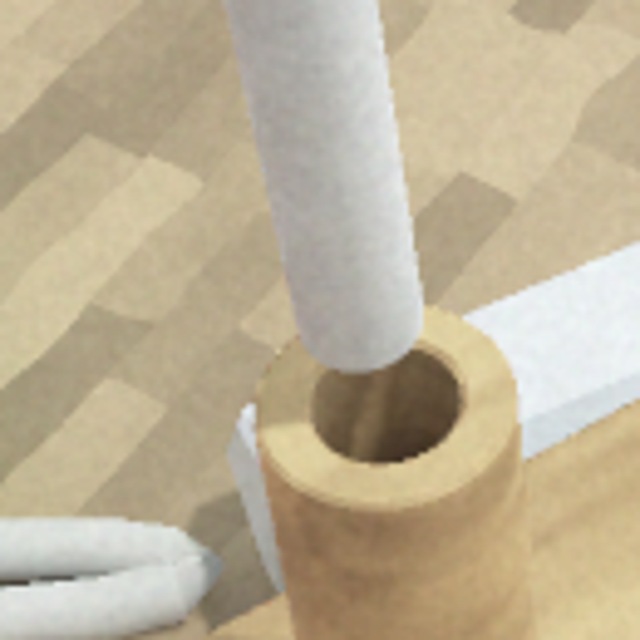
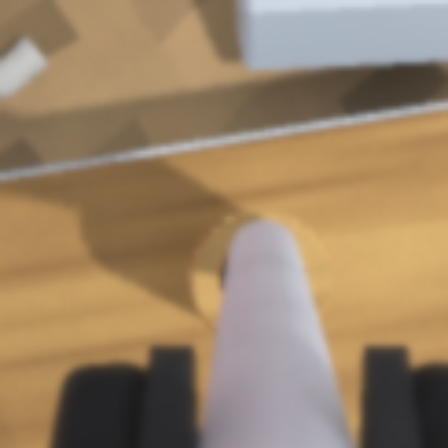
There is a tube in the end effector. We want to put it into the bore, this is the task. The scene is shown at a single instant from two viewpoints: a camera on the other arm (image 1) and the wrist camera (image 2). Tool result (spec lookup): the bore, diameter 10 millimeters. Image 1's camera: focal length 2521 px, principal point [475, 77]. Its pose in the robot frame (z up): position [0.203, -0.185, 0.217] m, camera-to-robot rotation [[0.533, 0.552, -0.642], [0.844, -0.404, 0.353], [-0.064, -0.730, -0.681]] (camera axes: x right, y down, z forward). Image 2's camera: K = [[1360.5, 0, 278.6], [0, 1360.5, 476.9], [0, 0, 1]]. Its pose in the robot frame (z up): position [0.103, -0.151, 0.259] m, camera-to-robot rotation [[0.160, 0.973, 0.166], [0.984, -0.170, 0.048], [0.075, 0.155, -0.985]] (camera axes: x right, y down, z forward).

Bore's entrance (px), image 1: [384, 398]
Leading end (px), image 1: [360, 317]
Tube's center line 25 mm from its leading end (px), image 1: [314, 70]
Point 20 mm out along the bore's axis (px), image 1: [354, 182]
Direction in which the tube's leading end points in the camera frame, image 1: [0.07, 0.63, 0.77]
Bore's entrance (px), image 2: [261, 280]
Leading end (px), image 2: [263, 255]
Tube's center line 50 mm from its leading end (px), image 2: [267, 324]
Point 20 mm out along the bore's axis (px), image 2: [272, 283]
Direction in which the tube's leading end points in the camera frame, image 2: [-0.02, -0.27, 0.96]
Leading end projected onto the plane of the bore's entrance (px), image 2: [261, 255]
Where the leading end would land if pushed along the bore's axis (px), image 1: [367, 367]

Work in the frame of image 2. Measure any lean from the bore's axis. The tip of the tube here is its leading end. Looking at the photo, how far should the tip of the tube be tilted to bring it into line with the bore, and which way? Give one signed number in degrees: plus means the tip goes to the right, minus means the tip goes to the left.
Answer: -3°

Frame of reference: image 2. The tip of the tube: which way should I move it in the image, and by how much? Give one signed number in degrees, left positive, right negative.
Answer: 3°

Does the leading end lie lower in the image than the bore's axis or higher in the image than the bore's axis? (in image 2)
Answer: Higher

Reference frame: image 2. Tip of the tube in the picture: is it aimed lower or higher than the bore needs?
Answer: higher

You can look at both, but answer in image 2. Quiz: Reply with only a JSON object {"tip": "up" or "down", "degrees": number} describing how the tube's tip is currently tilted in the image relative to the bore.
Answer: {"tip": "up", "degrees": 7}

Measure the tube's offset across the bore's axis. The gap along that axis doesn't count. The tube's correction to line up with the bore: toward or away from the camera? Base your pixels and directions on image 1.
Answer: Toward

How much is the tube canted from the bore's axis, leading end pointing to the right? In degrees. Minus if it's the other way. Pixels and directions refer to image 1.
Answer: 1
